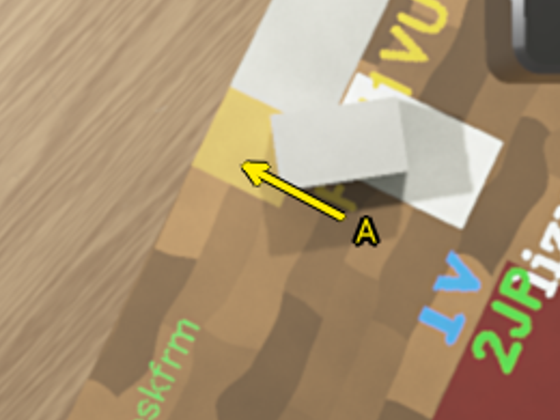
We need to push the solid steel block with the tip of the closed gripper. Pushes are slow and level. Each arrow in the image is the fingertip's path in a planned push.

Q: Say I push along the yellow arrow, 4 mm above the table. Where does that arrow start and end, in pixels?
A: From (341, 216) to (246, 166)

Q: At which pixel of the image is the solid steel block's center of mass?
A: (340, 143)

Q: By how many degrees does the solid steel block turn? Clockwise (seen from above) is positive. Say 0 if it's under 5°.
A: 28
